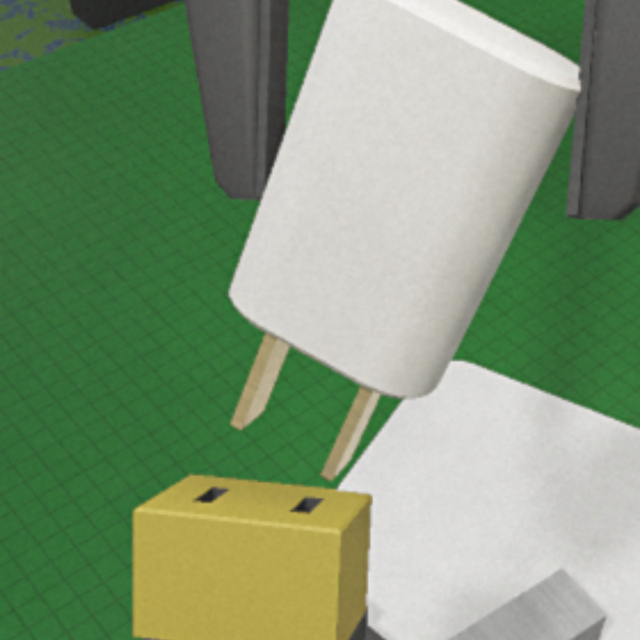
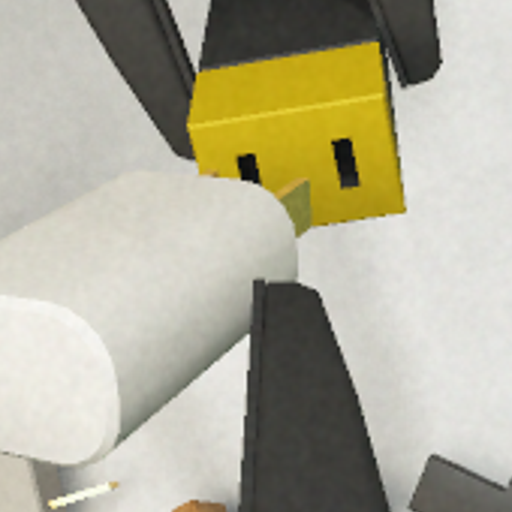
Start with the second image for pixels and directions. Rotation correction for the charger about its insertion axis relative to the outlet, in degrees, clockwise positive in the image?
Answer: -4
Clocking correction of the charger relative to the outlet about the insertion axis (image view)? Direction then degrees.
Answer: CCW 4 deg
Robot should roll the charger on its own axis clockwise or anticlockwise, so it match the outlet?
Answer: anticlockwise
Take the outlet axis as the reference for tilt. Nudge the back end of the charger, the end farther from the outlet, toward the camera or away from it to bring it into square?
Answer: Away from it
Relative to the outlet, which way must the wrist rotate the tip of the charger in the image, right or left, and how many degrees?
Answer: Left, 26 degrees
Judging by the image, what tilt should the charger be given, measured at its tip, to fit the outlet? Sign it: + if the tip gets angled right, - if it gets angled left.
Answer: -26°
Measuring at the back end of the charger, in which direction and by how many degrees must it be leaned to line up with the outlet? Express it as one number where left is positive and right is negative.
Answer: -26°
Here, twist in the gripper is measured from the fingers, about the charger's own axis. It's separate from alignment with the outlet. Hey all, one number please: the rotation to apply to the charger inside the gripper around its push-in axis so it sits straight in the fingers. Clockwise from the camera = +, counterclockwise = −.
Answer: 6°
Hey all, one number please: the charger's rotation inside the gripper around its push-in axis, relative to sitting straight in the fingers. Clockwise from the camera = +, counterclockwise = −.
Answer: -6°
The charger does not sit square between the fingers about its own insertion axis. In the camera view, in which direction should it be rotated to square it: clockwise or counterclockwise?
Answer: Clockwise
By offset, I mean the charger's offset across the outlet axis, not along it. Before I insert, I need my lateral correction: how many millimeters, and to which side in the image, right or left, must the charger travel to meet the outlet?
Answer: 5 mm, right
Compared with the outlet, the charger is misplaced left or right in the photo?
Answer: Left
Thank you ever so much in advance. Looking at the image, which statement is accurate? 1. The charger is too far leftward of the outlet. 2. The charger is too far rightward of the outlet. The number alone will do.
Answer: 1
